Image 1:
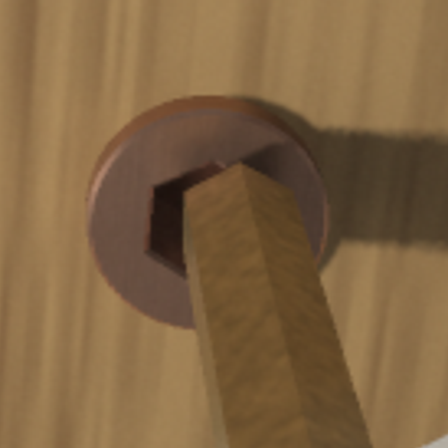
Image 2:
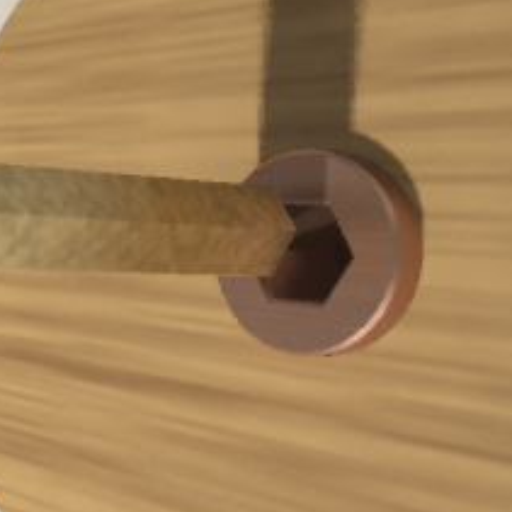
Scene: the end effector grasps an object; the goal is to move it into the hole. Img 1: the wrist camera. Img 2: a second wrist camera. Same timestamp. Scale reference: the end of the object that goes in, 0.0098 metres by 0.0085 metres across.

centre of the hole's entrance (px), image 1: (207, 224)
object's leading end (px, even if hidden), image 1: (236, 215)
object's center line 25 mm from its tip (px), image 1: (281, 409)
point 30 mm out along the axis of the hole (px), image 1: (244, 445)
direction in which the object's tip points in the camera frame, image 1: [-0.02, -0.33, 0.95]
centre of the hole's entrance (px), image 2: (297, 253)
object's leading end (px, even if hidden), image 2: (253, 232)
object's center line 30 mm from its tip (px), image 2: (12, 218)
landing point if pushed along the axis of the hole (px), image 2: (276, 232)
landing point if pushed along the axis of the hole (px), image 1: (233, 198)
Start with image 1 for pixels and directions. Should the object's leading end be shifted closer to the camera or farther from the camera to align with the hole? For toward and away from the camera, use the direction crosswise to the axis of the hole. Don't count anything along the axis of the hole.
farther
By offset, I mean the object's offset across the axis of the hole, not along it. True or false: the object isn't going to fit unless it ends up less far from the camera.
False
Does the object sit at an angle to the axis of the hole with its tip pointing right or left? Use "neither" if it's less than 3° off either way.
neither
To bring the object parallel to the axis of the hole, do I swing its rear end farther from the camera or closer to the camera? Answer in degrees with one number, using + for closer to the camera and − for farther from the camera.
3
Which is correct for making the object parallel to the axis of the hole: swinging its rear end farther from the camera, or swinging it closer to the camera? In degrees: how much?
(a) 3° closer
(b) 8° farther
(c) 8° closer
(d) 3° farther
a
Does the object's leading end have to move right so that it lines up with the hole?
no
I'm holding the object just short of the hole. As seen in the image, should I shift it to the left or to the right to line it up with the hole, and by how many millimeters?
To the left, 2.4 mm
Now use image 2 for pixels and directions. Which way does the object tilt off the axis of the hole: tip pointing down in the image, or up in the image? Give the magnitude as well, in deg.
down, 1°
